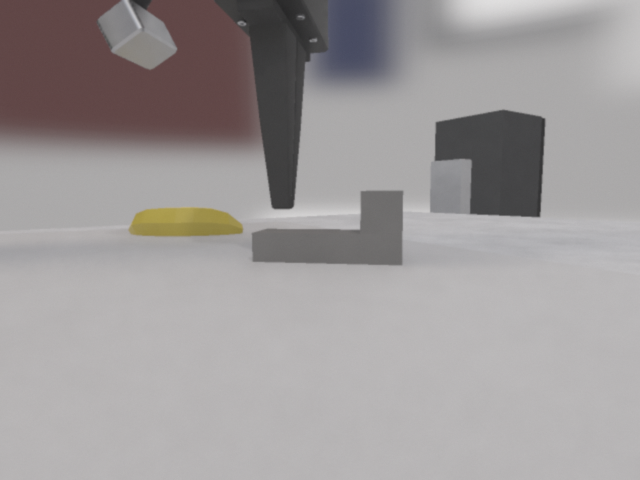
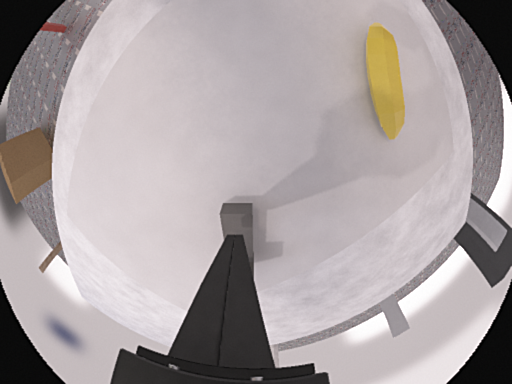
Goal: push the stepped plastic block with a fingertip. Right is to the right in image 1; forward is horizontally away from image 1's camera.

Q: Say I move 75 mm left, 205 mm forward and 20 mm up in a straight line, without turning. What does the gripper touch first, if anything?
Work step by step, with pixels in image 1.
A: Path of the gripper's tip: [283, 209] to [231, 184]
Height above the table: 31 mm to 51 mm
Nothing is in the way.
Answer: Nothing
